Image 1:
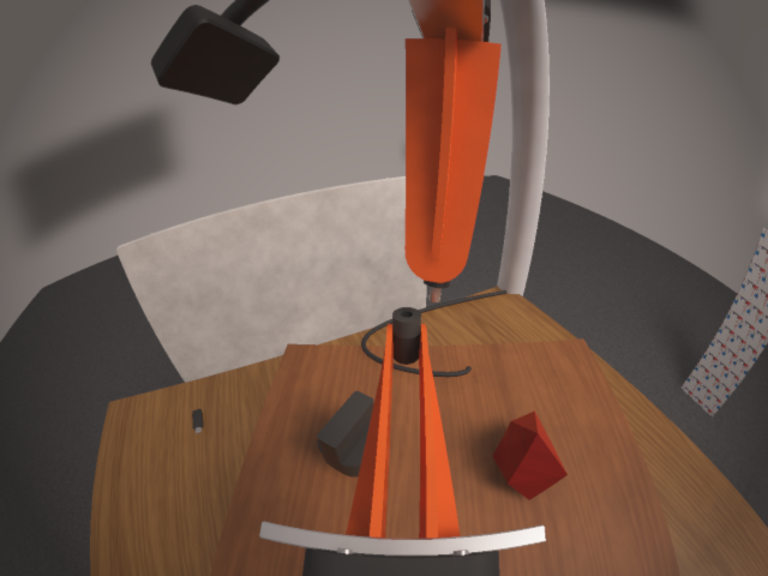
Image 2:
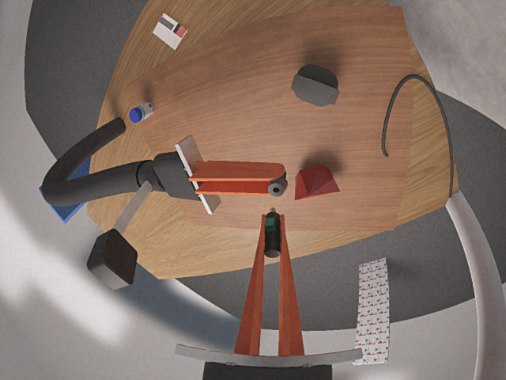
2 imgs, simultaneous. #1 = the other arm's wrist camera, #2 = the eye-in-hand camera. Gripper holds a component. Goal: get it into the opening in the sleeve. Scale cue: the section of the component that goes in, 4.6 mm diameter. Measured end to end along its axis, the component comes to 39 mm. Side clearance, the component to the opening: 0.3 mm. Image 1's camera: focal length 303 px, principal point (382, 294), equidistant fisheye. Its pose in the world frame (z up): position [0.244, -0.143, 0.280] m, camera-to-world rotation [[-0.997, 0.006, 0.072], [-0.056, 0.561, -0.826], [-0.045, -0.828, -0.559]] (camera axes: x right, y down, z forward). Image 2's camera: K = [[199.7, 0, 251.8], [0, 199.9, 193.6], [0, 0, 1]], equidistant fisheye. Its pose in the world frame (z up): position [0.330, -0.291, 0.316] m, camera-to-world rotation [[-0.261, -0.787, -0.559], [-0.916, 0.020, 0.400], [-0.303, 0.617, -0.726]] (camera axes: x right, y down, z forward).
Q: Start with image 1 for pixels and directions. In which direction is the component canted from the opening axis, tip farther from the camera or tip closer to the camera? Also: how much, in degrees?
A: Can't tell exactly from this view: somewhere between 28° closer and 0°. I'd look again from closer, or from another side.
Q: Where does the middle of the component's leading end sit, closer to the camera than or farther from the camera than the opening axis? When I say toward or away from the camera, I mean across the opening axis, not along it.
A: closer
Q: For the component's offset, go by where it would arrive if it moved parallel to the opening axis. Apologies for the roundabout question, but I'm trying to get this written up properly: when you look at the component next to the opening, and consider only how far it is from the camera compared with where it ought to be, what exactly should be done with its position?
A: Move it farther from the camera
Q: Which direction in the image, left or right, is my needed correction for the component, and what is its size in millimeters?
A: Left, 11.4 mm
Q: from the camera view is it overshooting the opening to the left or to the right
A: to the right
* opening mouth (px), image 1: (406, 314)
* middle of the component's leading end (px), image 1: (434, 300)
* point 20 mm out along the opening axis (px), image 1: (407, 272)
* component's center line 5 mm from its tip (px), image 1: (435, 289)
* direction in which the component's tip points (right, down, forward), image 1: [-0.07, 0.93, 0.37]
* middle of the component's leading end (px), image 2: (272, 209)
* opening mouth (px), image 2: (276, 190)
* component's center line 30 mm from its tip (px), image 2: (272, 242)
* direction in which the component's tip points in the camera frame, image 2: [0.07, -0.67, 0.74]
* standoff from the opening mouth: 9.1 mm
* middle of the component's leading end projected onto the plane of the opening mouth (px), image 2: (274, 201)
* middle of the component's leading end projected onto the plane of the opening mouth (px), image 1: (433, 319)
